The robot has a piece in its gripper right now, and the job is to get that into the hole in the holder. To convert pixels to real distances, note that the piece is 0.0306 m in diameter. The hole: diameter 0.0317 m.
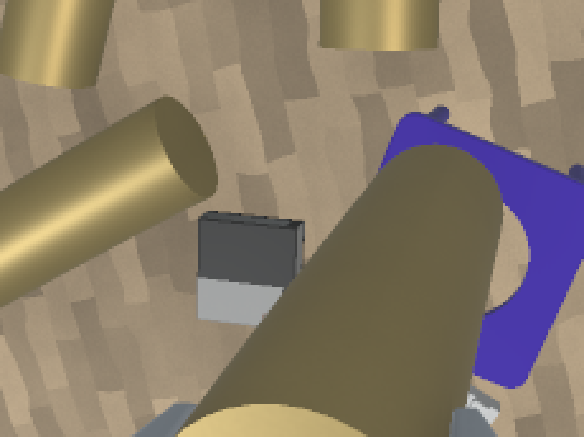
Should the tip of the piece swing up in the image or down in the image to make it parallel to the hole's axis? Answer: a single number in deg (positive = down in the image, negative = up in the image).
2

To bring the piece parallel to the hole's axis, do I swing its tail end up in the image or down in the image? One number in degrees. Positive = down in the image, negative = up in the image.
-2

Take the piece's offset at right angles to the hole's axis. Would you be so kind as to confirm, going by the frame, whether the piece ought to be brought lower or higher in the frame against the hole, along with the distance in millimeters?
Lower, 12 mm

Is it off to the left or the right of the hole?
left

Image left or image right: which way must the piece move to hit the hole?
Image right

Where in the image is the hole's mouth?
(461, 255)

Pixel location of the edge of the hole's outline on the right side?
(529, 255)

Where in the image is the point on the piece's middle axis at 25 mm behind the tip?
(420, 242)

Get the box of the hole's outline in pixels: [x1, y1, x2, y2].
[394, 188, 529, 319]

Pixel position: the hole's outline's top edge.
(459, 188)

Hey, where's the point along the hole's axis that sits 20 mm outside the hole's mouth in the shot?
(452, 279)

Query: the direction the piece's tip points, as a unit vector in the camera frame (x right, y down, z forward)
[0.02, -0.32, 0.95]

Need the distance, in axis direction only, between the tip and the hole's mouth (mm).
7

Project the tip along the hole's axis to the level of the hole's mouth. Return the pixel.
(438, 204)
